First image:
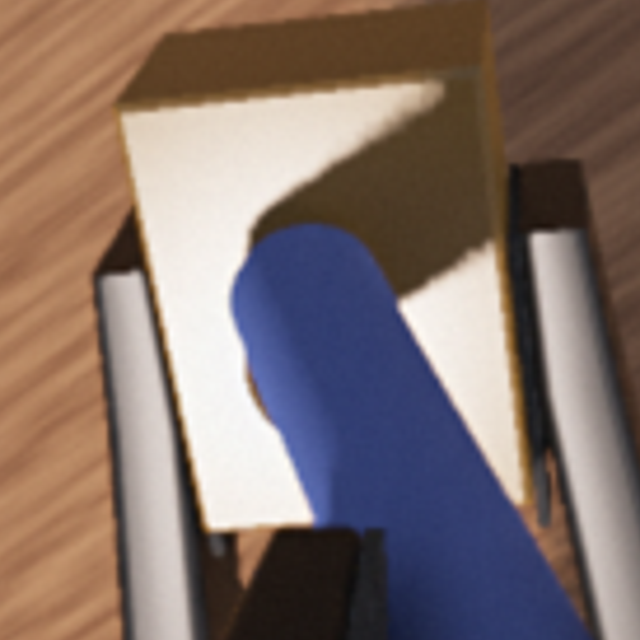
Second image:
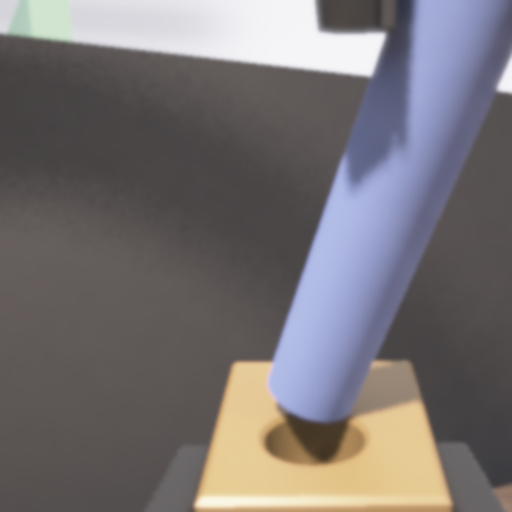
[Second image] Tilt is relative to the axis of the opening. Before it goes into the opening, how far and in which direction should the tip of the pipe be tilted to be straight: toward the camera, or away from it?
10° toward the camera

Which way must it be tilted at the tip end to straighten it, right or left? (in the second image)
right

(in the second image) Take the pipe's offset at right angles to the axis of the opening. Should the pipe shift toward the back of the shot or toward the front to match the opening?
Toward the front
